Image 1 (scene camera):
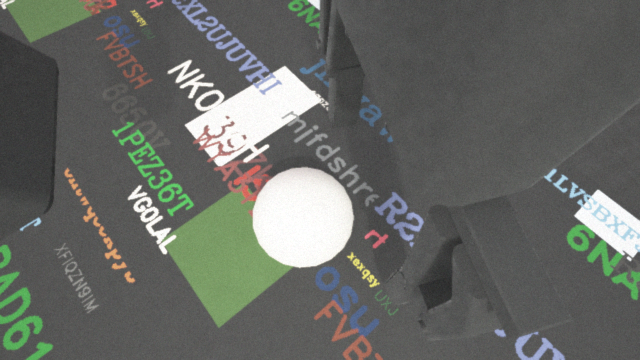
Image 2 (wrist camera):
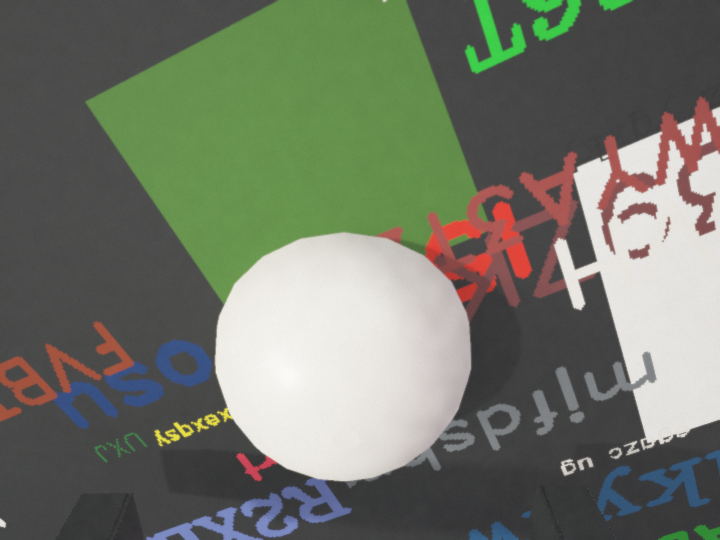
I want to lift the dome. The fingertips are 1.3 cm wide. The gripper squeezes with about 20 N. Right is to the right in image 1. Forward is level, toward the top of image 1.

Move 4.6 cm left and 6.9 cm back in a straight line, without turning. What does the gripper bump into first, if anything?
The dome
